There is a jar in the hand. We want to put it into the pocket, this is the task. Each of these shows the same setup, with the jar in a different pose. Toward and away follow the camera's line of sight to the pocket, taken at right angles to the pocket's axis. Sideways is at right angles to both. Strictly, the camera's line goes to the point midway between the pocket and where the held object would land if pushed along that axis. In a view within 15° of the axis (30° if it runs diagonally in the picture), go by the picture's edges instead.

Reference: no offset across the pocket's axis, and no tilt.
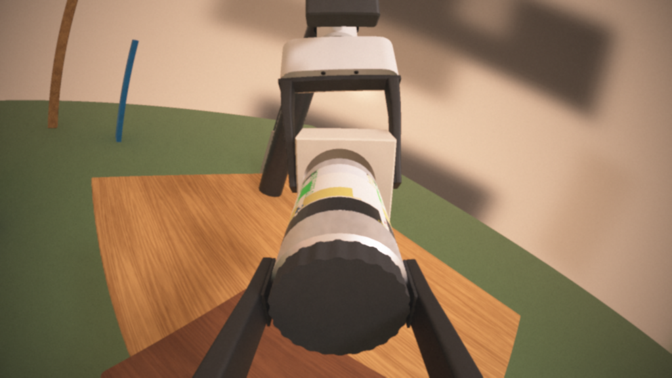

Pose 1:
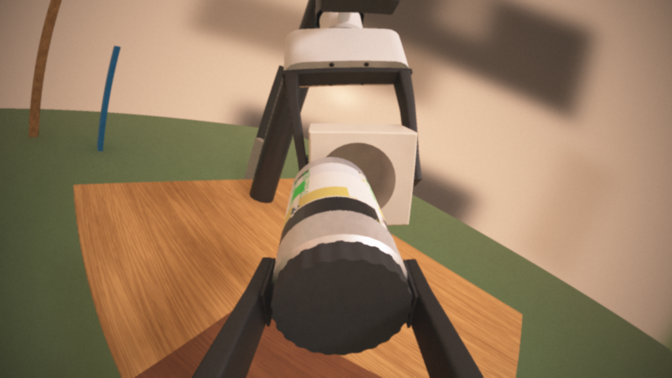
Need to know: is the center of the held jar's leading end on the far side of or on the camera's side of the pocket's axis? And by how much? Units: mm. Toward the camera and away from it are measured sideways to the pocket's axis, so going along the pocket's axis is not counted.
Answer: Far side, 3 mm
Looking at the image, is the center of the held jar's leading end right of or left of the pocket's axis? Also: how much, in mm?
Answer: Left, 22 mm
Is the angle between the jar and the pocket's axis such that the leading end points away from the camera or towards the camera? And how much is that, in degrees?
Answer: Towards, 2°
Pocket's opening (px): (356, 182)
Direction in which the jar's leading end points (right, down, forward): [-0.06, -0.37, 0.93]
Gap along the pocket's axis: 3 mm

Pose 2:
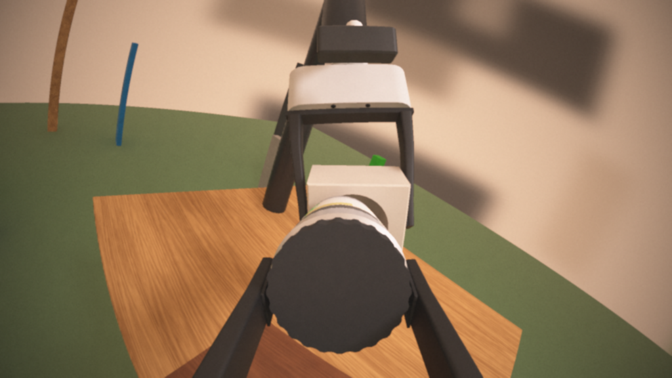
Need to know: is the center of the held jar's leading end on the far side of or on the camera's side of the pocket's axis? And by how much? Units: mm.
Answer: Camera's side, 2 mm
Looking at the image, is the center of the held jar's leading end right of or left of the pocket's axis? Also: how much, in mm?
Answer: Left, 9 mm
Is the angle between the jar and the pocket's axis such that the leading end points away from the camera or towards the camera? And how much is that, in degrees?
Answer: Away, 19°
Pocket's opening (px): (351, 228)
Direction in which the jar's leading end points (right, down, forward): [0.02, -0.04, 1.00]
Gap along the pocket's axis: 11 mm

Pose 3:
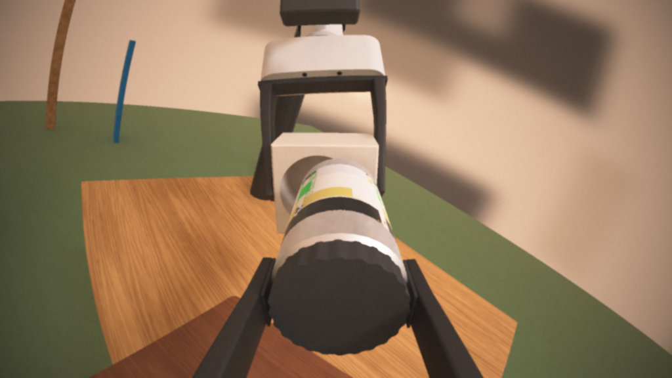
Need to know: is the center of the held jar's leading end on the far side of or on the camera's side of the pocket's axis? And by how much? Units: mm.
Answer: Camera's side, 3 mm
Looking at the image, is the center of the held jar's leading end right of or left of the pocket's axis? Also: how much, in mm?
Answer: Right, 17 mm
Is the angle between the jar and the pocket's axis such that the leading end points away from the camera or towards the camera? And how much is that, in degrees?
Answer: 0°
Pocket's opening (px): (318, 193)
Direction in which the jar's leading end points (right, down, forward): [0.00, -0.36, 0.93]
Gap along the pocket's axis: 8 mm

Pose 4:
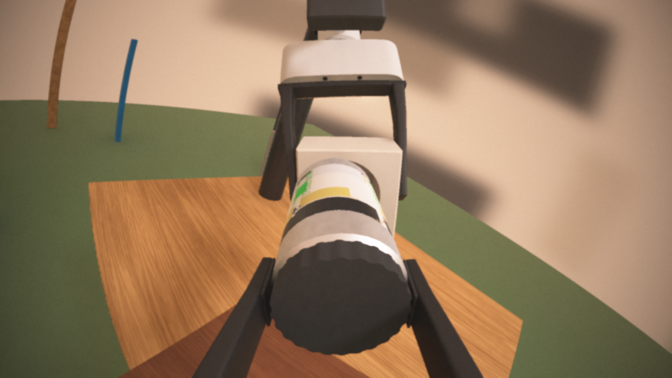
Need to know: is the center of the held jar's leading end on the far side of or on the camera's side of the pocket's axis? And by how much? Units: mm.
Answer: Camera's side, 6 mm
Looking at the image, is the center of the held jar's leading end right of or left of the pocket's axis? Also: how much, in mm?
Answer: Left, 7 mm
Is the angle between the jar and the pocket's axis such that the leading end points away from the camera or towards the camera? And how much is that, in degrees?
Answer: 0°
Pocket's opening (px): (342, 197)
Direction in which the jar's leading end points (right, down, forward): [-0.04, -0.36, 0.93]
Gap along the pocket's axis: 11 mm

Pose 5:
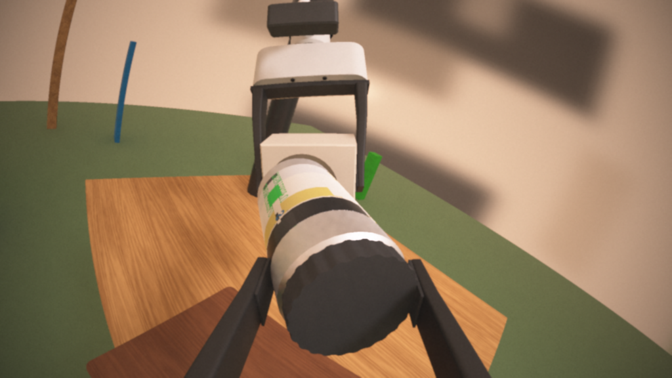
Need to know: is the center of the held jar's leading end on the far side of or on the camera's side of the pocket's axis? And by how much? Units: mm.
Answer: Camera's side, 7 mm
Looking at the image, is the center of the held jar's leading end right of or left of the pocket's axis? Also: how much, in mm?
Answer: Left, 3 mm
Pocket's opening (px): (302, 188)
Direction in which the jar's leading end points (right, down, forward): [-0.31, -0.36, 0.88]
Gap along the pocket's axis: 37 mm

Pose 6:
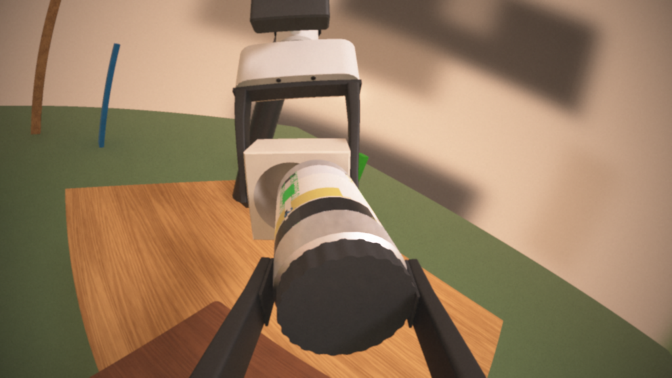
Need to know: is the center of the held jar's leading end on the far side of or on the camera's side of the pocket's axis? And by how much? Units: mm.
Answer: Camera's side, 10 mm
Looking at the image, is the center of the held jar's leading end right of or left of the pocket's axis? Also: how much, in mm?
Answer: Right, 19 mm
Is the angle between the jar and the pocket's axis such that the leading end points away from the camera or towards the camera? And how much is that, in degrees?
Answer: Away, 2°
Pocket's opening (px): (291, 199)
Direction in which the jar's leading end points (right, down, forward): [-0.17, -0.35, 0.92]
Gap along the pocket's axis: 8 mm

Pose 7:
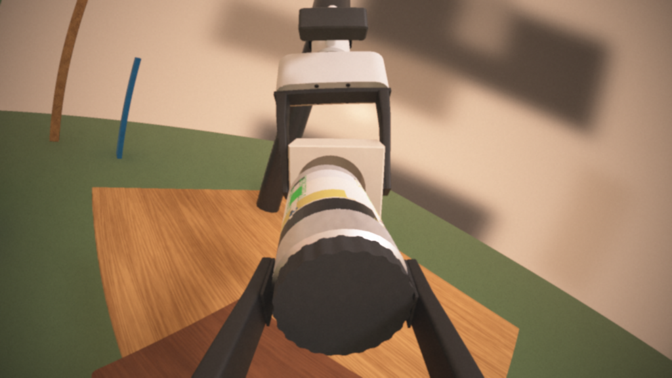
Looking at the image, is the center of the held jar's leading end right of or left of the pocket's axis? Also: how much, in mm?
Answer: Left, 3 mm
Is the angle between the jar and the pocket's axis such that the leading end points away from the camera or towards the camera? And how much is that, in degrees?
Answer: Towards, 1°
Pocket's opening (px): (330, 190)
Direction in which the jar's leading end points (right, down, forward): [-0.09, -0.31, 0.95]
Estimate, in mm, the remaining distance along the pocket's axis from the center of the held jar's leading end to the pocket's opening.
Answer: Hard to tell at this size: roughly 9 to 36 mm. A closer look would settle it.
